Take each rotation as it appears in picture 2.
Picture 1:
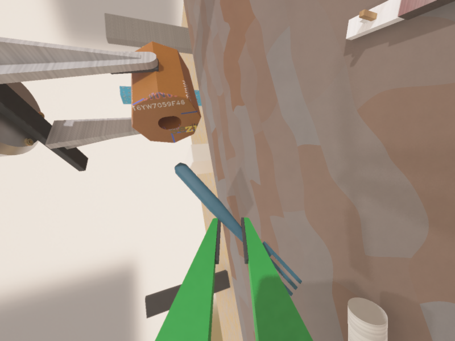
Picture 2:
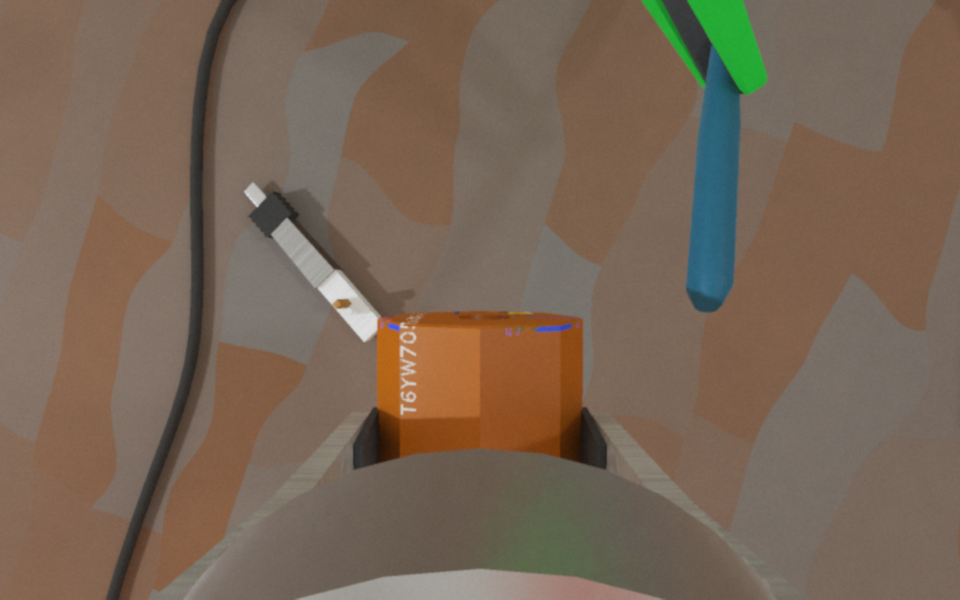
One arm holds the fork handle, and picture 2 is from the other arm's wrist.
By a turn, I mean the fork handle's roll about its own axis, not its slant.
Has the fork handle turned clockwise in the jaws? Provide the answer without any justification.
No
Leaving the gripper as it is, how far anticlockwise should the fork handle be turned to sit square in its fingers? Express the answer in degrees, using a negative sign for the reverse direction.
-10
